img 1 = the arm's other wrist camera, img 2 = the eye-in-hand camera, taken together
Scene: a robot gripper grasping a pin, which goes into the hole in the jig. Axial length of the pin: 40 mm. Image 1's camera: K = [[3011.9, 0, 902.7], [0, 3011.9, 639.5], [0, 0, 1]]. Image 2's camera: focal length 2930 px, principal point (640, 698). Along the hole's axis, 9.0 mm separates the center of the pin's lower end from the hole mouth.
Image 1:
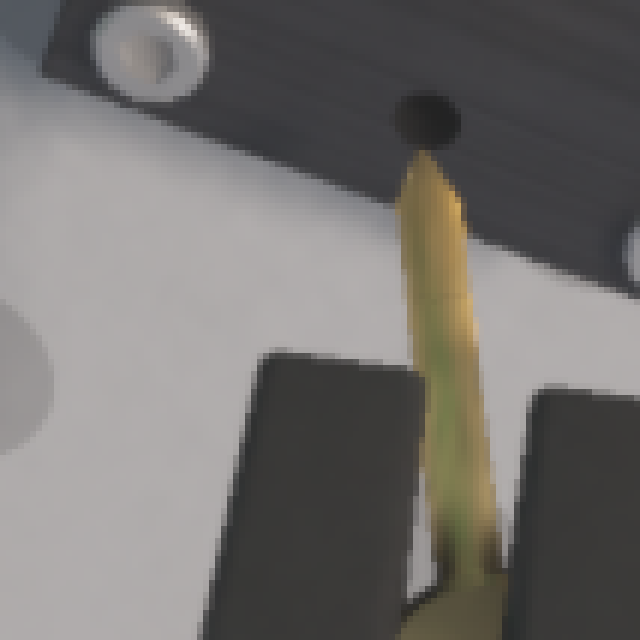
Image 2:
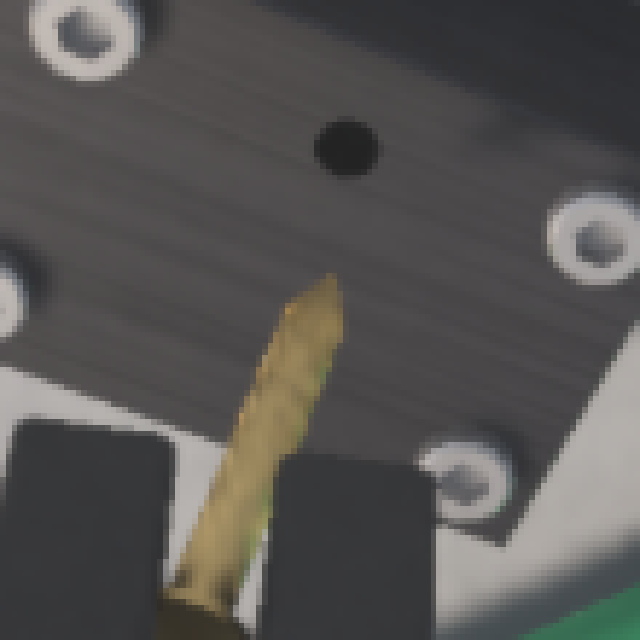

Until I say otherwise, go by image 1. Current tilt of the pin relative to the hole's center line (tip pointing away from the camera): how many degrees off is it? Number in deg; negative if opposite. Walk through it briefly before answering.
If it were straight, the pin would be seen about 34° from end-on
It's seen about 37° from end-on
Its back end leans 37 - 34 = 3° away from the camera, so its tip points towards the camera
=> -3

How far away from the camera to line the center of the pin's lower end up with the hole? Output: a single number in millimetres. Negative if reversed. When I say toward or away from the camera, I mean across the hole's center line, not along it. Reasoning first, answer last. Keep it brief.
Image 1: tip at (421, 152), hole at (426, 121)
Image 2: tip at (331, 278), hole at (347, 149)
Let g be the gap along the axis, d the offset away from image 1's camera, and s the offset to the right in image 1
s ≈ 0.0 mm
In image 1 it looks 1.8 mm out along the axis: 0.54 g + 0.84 d = 1.8
In image 2 it looks 7.8 mm out along the axis: 0.51 g - 0.86 d - 0.09 s = 7.8
Solving: g = 9.1 mm, d = -3.7 mm
=> 3.7

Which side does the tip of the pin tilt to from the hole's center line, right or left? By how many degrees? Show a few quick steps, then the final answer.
Tip at (421, 152)
30 mm back along its center line: (462, 508)
If it were straight, that would be at (369, 479)
The difference has a component of 96.3 px right
At about 20.0 px/mm, that's 96.3 / 20.0 = 4.8 mm
Its back end leans asin(4.8 / 30) = 9° that way, so its tip points left
=> Left, 9 degrees

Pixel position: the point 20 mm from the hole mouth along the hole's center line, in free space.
(396, 315)

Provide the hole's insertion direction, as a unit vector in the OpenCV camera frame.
[-0.03, -0.67, 0.74]

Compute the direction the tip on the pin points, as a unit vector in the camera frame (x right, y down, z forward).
[-0.18, -0.72, 0.68]

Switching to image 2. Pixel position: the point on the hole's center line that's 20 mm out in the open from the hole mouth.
(333, 330)

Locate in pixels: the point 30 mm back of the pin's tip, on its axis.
(219, 554)

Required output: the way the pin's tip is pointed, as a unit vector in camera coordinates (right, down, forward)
[0.11, -0.59, 0.80]

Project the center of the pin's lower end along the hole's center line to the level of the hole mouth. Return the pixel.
(338, 199)

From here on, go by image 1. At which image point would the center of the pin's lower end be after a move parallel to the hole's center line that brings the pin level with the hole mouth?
(434, 69)

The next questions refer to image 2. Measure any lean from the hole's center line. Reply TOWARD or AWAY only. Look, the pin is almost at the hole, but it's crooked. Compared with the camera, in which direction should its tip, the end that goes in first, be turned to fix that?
TOWARD

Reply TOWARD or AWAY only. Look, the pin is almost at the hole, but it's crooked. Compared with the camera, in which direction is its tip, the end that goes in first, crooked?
AWAY
